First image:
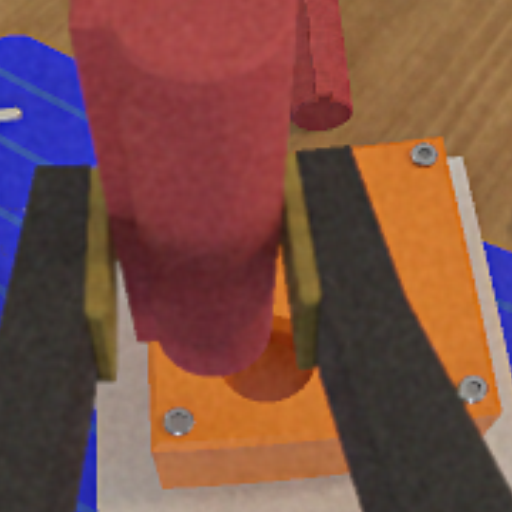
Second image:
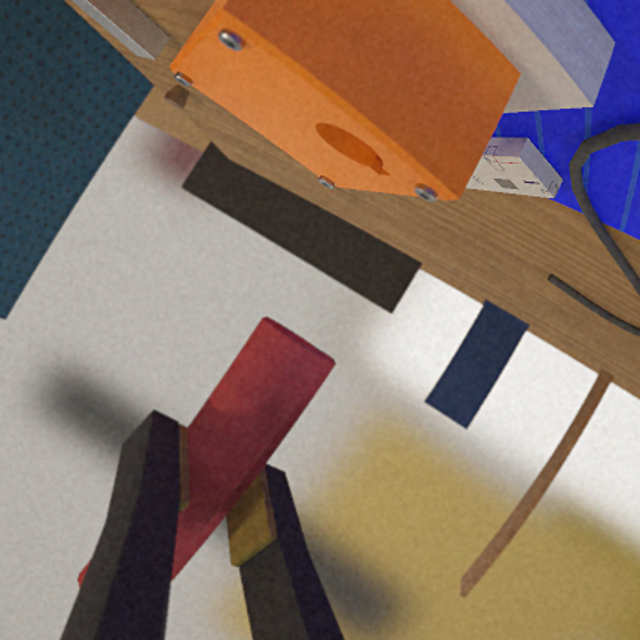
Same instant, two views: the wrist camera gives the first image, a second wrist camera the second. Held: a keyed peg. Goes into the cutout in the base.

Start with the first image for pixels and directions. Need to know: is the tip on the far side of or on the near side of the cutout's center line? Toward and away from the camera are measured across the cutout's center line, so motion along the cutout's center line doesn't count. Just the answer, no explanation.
near side

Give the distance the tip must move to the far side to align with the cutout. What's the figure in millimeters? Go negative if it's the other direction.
+9.7

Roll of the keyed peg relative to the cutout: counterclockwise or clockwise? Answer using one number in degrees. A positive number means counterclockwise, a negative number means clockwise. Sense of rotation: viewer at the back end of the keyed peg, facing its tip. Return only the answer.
0

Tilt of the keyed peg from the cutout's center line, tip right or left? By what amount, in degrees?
0°

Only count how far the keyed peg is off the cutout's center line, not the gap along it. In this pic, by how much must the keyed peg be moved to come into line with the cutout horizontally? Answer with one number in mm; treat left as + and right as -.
-9.3 mm

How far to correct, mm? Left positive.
-9.3 mm

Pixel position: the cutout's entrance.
(267, 357)

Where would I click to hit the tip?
(213, 326)

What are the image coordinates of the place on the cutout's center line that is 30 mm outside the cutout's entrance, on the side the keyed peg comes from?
(272, 304)

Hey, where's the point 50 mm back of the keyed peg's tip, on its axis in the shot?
(207, 178)

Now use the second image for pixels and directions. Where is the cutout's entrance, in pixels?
(348, 146)

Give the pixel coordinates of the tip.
(296, 335)

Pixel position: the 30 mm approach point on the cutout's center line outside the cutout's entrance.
(283, 252)

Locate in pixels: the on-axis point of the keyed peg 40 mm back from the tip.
(199, 474)

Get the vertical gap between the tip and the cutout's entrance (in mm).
44.4 mm

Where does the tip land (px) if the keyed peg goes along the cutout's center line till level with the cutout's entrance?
(397, 171)

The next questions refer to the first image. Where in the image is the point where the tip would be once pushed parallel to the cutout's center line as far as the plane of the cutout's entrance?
(216, 402)
